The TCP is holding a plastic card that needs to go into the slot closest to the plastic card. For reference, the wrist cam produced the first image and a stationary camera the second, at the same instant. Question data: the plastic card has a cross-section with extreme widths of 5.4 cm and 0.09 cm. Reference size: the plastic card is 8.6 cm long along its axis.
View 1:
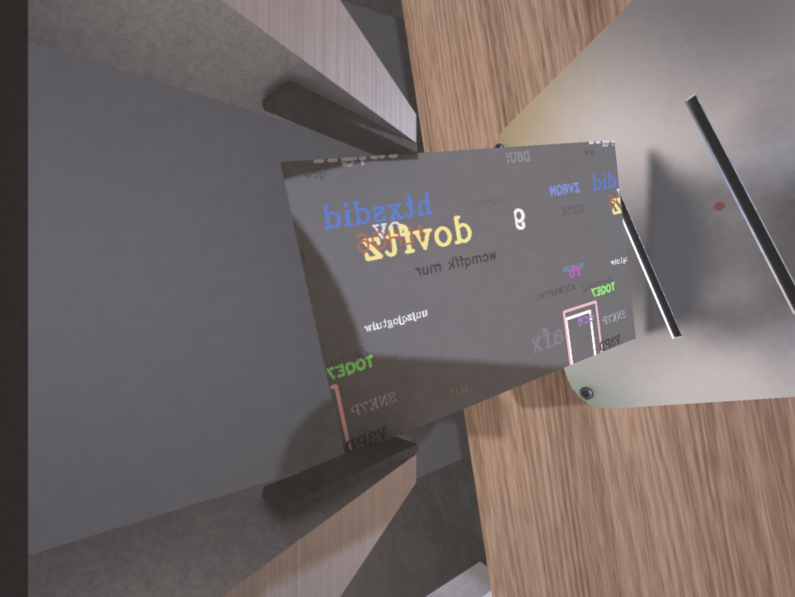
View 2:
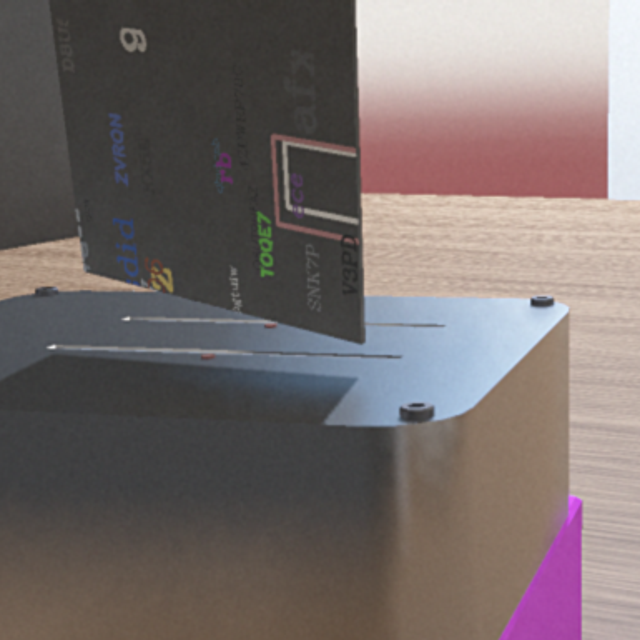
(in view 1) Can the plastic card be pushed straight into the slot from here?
No. Swing the plastic card's rear end 7° toward the top of the picture and 6° toward the viewer, pivoting on its tip. Twist it 19° anticlockwise, as seen from its rear end. Then guide it straight in.
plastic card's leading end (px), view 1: (624, 242)
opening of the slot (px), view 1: (636, 242)
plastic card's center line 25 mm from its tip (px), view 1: (558, 258)
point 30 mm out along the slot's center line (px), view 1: (572, 245)
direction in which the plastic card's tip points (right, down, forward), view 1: [0.89, -0.22, 0.39]
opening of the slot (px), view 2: (220, 352)
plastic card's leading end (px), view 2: (215, 305)
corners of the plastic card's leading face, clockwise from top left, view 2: (90, 274), (94, 272), (357, 341), (353, 343)
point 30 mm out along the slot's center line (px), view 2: (202, 140)
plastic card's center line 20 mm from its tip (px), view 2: (204, 167)
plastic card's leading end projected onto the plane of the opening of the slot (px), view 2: (219, 351)
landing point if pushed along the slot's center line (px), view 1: (636, 242)
